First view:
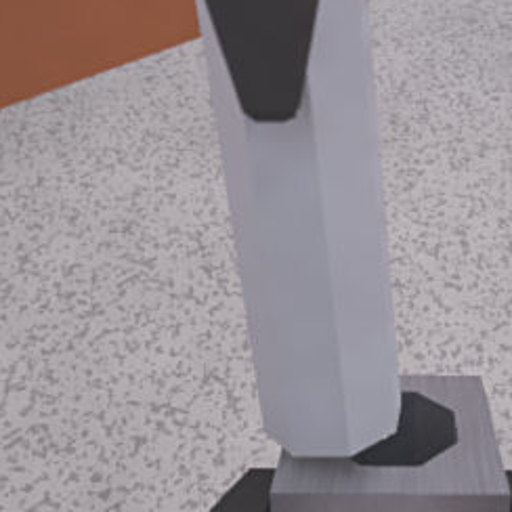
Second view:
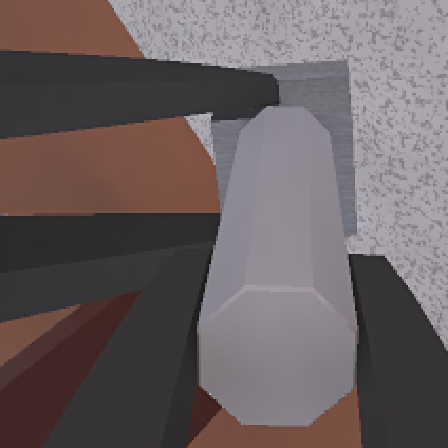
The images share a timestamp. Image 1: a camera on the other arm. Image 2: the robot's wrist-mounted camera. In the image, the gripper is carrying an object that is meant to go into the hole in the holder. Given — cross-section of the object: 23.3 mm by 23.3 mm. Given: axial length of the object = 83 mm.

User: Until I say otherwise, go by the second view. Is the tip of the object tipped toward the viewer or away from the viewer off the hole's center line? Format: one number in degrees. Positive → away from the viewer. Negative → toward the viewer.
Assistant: +4.7

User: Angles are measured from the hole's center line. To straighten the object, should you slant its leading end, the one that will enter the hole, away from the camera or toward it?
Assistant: toward

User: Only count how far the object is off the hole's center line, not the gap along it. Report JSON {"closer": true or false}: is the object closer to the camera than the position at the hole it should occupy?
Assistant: {"closer": true}

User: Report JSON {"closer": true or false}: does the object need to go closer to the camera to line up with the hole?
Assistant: {"closer": false}
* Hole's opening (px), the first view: (390, 425)
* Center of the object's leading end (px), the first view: (334, 418)
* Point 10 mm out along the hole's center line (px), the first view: (391, 376)
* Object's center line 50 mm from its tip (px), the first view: (302, 142)
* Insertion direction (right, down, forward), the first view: [-0.01, 0.95, 0.32]
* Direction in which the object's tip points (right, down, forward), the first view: [0.07, 0.95, 0.32]
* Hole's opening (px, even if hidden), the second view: (286, 180)
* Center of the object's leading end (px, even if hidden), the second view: (284, 148)
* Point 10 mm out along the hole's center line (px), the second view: (285, 199)
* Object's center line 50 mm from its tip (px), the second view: (281, 244)
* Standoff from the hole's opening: 1.1 mm
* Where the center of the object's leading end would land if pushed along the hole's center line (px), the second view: (284, 146)
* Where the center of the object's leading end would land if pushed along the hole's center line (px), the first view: (334, 424)
